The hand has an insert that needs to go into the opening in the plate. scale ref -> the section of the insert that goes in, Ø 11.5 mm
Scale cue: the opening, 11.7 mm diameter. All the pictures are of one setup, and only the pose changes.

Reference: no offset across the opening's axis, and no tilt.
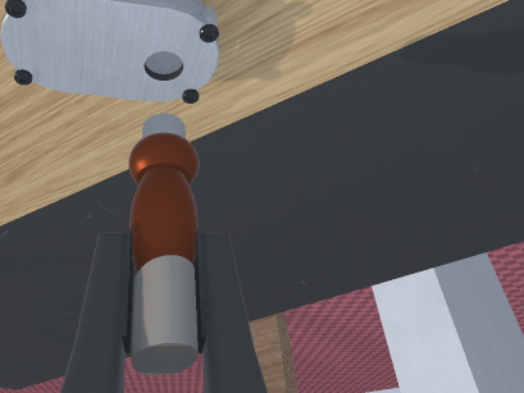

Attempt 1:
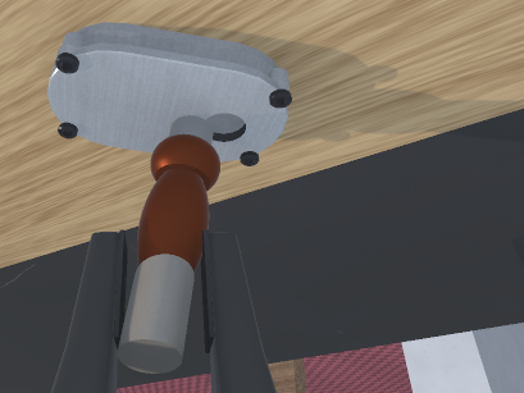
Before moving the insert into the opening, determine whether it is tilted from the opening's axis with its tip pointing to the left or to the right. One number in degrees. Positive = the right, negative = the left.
6.2
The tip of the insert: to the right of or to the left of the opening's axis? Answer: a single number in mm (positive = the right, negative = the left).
-8

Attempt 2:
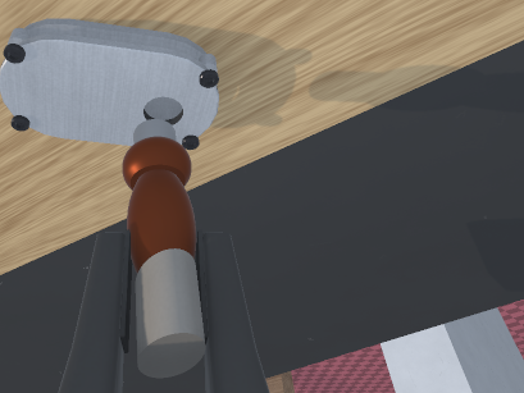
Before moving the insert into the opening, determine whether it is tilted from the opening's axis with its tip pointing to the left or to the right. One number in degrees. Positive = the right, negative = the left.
-3.8
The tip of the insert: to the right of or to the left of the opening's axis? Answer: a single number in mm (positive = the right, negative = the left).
-2
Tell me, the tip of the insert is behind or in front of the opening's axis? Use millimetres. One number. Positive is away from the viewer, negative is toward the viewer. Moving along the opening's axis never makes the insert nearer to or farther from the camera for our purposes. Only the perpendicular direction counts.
-3

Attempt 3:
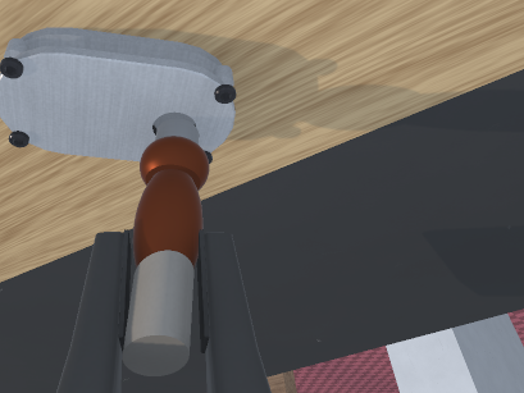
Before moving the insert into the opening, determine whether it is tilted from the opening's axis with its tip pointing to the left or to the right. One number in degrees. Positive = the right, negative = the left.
5.4
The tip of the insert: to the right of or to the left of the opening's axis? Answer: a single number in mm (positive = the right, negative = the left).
1
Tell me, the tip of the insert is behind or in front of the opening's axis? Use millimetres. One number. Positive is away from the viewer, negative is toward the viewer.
1

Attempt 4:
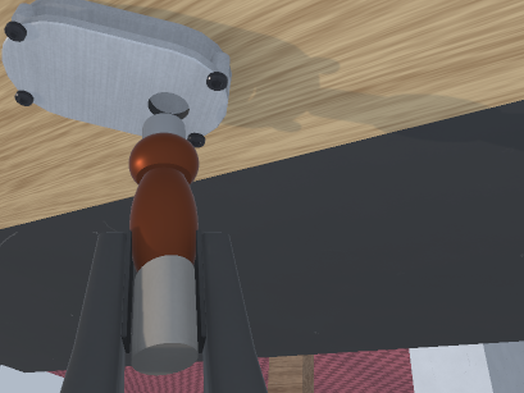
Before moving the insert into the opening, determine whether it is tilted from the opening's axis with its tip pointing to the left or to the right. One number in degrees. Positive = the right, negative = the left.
-10.2
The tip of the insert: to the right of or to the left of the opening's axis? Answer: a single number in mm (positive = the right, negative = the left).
0
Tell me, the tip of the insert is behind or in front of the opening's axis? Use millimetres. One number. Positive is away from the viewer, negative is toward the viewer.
0

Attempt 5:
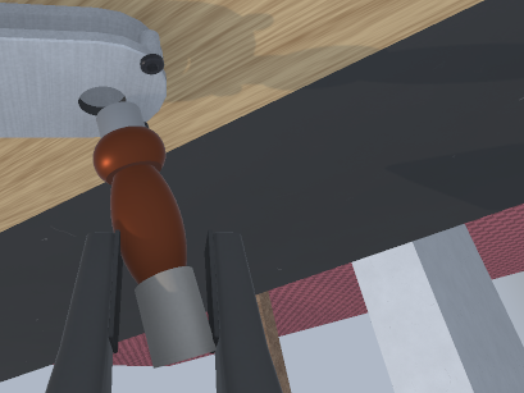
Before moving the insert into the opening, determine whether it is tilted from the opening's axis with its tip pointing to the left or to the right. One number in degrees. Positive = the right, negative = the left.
-9.4
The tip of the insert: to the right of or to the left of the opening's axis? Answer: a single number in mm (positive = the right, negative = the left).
4
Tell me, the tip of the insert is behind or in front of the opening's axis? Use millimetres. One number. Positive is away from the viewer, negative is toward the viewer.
3

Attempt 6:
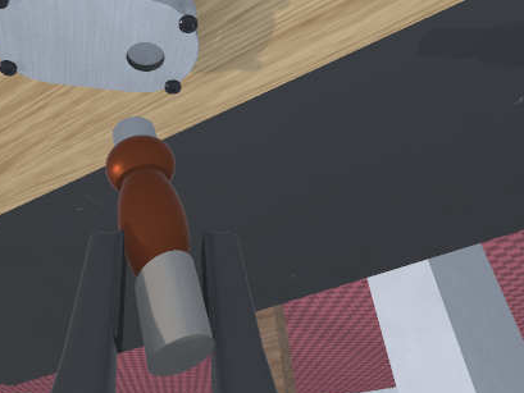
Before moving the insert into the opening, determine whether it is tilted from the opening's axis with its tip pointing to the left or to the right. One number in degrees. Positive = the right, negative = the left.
-10.9
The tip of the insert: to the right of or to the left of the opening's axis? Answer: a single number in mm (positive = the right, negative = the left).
-3
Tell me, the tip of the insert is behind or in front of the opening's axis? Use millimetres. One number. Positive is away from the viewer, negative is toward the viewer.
1

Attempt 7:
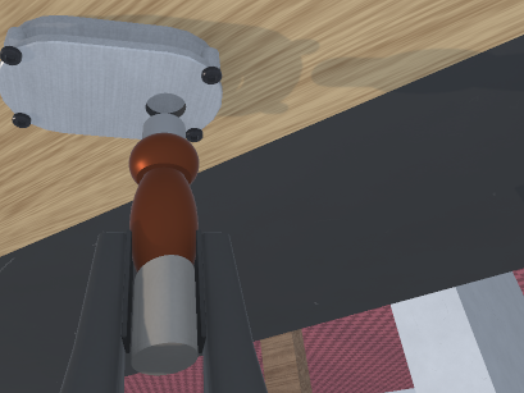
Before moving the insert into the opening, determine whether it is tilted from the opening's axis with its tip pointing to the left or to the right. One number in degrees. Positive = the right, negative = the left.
0.1
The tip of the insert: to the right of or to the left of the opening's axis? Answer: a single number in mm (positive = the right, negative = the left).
0
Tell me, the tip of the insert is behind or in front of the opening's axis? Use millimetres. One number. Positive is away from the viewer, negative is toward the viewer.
-4
